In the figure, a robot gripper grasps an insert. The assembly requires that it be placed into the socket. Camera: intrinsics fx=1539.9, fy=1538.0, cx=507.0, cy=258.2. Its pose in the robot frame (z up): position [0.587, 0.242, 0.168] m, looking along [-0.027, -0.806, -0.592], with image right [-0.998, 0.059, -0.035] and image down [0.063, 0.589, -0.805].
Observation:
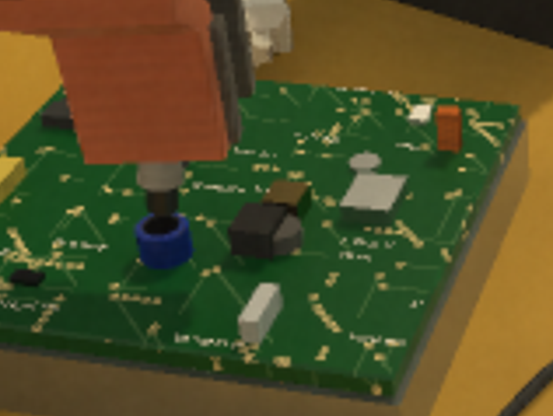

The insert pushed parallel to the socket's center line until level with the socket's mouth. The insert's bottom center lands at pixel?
x=170, y=246

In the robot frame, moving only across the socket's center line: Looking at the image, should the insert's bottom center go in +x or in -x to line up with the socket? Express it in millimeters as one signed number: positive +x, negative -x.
2.2

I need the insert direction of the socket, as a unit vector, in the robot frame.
[0.00, 0.00, -1.00]

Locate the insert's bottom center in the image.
x=162, y=208

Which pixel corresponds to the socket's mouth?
x=161, y=224

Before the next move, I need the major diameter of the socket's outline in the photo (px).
36

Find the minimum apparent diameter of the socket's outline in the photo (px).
19

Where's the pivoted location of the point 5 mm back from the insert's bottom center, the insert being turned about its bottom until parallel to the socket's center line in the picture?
x=157, y=182

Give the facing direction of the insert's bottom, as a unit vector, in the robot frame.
[0.09, 0.14, -0.99]

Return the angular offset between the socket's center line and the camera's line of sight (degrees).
56

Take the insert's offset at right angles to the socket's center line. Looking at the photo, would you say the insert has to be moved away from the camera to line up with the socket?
Yes

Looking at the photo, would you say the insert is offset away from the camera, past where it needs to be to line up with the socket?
No

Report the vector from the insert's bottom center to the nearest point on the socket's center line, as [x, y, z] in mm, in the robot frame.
[2.2, -6.3, 0.0]

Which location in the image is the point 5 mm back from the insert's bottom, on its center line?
x=160, y=180

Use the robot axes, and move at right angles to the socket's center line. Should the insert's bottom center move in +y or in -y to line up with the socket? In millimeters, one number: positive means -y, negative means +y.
6.3

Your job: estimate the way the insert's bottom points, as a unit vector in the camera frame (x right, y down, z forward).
[-0.05, 0.88, 0.46]

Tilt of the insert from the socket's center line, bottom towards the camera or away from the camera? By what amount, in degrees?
Can't tell exactly from this view: probably between 22 degrees towards and 9 degrees away. A closer look or another angle would help.

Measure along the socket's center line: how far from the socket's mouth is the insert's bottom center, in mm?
7.4 mm
